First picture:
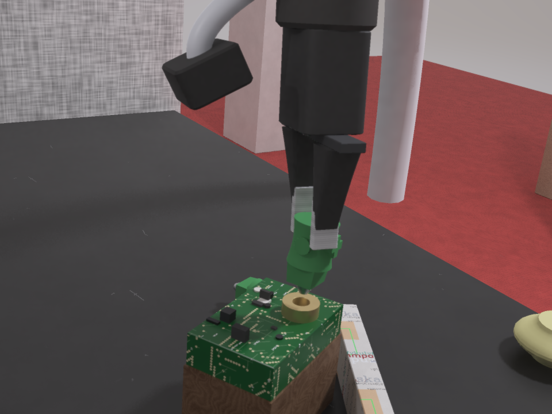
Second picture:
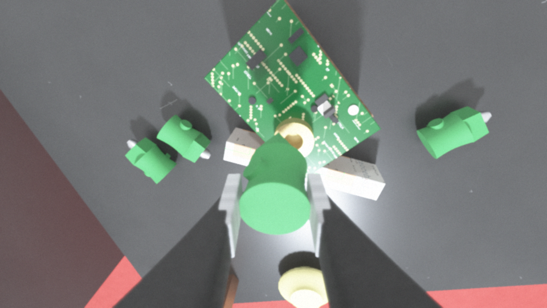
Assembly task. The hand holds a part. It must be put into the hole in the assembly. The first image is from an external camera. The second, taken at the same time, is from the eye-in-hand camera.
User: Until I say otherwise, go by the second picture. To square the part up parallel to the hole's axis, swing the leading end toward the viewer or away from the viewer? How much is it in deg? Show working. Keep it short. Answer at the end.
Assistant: If it were straight, the part would be seen about 26° from end-on
It's seen about 32° from end-on
Its rear end leans 32 - 26 = 6° away from the viewer, so its leading end points toward the viewer
So: away, 6 degrees

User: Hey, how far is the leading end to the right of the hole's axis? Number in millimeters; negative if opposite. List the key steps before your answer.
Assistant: Leading end at (280, 145), hole at (293, 142)
Gap along the axis ≈ 11.0 mm
Pushed straight in, it lands at (281, 138)
Its miss has a component of 12.3 px to the left
Scale that way ≈ 1.6 px/mm
Offset = 12.3 / 1.6 = 7.7 mm
So: -7.7

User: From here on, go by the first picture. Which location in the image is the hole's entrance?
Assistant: (301, 301)

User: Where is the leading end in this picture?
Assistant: (303, 292)

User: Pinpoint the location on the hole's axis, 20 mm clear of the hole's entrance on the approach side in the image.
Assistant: (304, 274)

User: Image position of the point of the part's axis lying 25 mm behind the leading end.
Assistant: (310, 257)

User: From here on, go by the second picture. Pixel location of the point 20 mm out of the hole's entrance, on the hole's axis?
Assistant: (292, 157)

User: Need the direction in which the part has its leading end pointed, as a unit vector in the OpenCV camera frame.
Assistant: [0.07, -0.53, 0.84]

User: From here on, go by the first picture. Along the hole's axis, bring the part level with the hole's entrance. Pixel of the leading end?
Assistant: (301, 307)
